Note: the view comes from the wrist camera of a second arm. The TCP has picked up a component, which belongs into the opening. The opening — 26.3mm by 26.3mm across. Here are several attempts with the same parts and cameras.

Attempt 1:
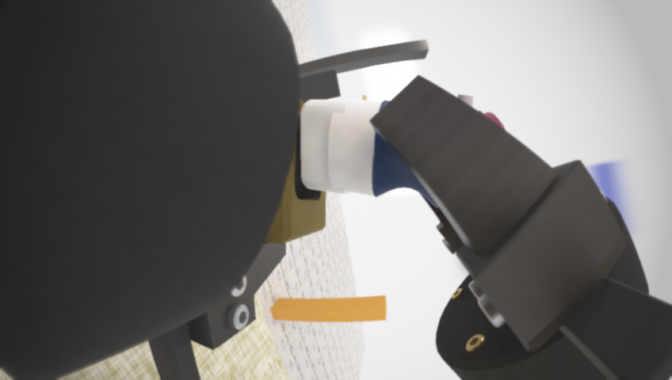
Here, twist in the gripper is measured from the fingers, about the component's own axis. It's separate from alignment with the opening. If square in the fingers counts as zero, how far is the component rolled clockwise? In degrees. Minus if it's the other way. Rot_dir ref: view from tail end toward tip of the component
-22

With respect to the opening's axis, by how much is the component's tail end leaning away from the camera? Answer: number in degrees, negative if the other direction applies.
-8

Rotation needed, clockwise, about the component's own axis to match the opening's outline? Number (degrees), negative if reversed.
22
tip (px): (319, 140)
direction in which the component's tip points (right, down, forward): [-0.93, -0.15, 0.33]
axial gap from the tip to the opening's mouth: 4.3 mm

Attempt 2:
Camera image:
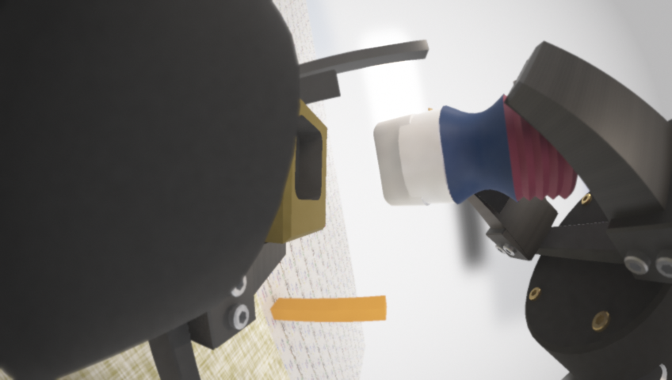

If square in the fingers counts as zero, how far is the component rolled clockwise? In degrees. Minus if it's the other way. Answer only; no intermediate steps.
-21

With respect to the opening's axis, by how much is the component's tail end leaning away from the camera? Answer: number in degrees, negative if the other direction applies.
-32

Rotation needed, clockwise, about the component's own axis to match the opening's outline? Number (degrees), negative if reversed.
13
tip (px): (399, 161)
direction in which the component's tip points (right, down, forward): [-0.70, 0.05, 0.71]
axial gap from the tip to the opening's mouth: 29.3 mm

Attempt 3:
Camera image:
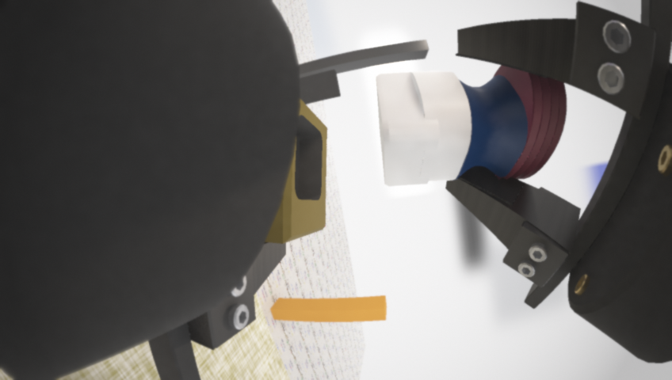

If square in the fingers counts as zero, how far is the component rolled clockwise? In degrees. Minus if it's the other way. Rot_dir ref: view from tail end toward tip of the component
-21

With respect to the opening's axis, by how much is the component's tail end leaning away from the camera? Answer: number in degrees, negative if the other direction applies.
5

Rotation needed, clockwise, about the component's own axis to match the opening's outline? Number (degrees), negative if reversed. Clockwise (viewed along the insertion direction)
-27
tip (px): (380, 130)
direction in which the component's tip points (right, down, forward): [-0.98, 0.06, 0.17]
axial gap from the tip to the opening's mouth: 24.0 mm

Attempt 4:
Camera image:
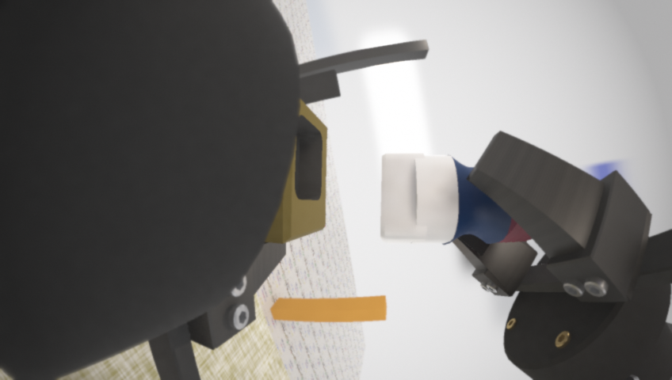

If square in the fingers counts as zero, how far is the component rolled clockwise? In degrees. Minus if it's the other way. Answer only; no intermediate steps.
-4

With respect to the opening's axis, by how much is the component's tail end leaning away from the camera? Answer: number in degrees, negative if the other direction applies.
0

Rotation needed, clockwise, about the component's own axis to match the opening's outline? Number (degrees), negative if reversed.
-13
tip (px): (382, 201)
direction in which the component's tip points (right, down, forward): [-0.97, 0.00, 0.23]
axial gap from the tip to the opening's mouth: 23.9 mm
